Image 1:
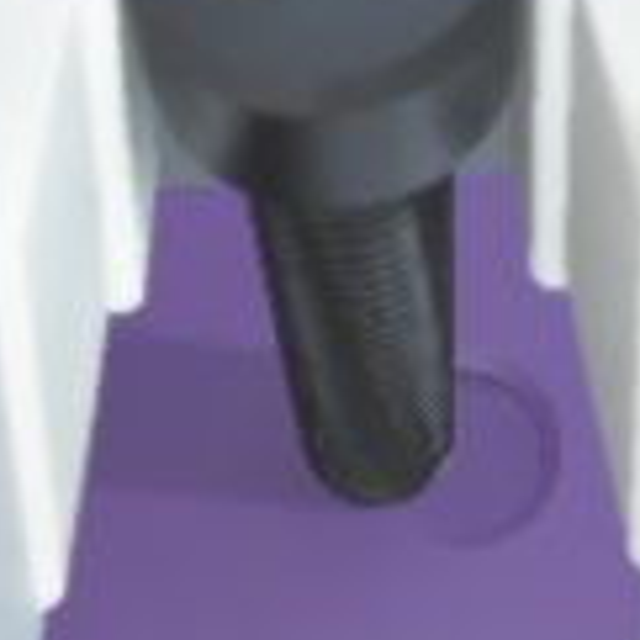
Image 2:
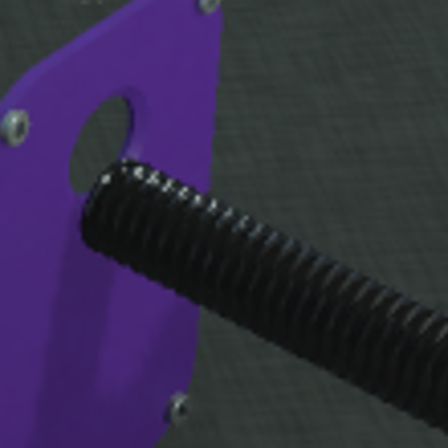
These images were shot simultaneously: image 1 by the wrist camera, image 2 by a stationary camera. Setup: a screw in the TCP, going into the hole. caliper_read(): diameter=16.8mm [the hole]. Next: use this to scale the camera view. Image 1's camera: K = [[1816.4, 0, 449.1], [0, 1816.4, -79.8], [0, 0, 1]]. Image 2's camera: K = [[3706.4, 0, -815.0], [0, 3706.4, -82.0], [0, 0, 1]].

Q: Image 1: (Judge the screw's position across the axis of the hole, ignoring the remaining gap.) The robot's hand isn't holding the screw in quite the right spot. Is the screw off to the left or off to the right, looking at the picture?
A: It's off to the left.
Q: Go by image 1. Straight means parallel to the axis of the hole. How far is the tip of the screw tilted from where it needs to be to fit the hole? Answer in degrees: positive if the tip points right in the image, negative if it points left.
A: +2.4°
